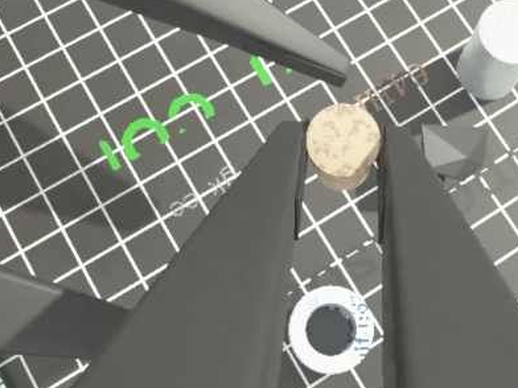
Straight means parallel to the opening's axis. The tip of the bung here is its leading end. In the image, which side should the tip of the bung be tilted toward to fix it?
Left
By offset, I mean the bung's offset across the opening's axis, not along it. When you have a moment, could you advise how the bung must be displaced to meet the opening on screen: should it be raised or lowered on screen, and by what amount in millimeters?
Lowered, 31.9 mm
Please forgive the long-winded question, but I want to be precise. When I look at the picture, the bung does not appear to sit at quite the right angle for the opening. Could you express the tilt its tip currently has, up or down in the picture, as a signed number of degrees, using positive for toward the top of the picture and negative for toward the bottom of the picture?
+4°
